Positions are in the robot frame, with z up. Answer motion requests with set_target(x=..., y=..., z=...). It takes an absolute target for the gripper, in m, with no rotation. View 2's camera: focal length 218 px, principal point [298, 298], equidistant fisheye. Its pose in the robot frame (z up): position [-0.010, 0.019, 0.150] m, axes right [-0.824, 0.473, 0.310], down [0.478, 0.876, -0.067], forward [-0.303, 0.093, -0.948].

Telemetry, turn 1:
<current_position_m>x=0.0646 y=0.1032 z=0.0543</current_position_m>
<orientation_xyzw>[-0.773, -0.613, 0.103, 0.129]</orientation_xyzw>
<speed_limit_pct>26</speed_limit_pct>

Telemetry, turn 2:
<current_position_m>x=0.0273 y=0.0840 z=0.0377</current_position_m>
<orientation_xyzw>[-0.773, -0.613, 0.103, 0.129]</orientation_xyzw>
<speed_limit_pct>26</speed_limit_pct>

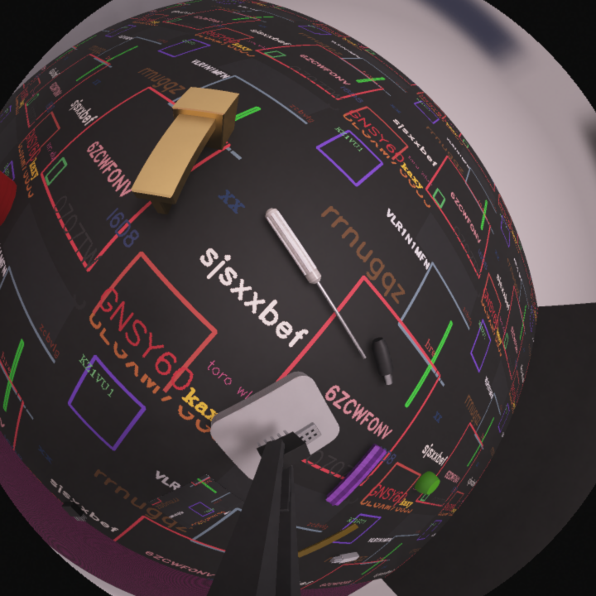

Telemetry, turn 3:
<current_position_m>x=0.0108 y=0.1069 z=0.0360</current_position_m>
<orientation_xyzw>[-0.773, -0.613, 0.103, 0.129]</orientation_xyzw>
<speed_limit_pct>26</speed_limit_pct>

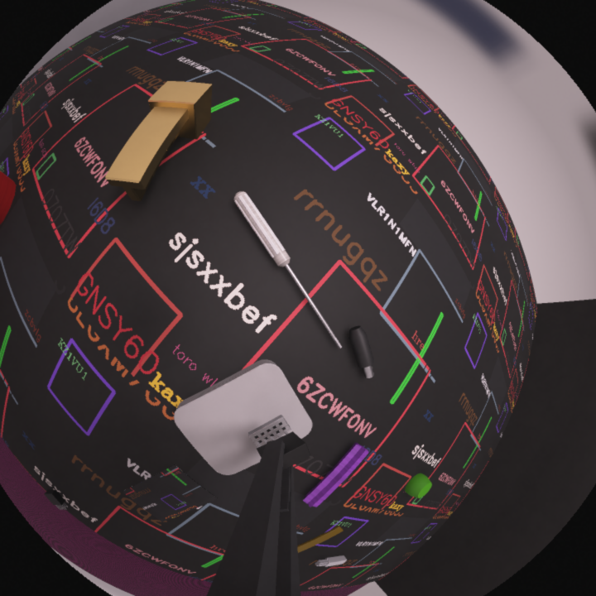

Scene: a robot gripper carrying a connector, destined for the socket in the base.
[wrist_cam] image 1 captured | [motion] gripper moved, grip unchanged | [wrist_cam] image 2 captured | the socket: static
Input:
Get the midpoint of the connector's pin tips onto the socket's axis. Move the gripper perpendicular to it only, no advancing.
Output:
set_target(x=0.0106, y=0.1078, z=0.0360)
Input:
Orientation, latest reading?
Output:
[-0.773, -0.613, 0.103, 0.129]
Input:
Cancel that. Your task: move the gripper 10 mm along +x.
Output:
set_target(x=0.0208, y=0.1069, z=0.0360)
